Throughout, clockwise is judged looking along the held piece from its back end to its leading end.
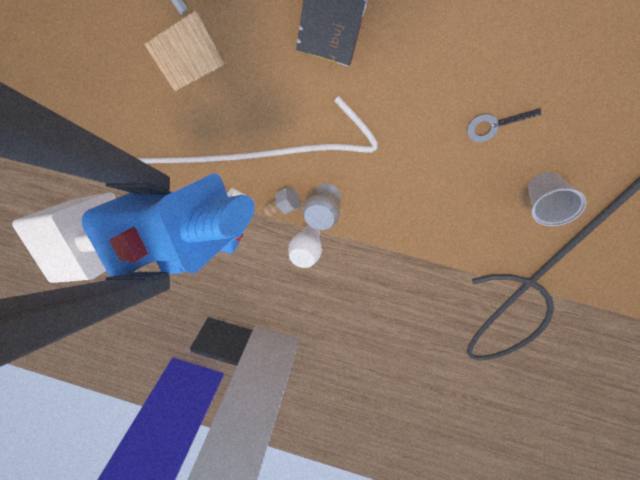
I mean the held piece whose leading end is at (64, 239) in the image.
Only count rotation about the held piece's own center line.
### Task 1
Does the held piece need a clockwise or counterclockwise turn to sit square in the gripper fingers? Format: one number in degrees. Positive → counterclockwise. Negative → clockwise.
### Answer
-26

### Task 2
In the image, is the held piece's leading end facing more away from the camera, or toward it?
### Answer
away
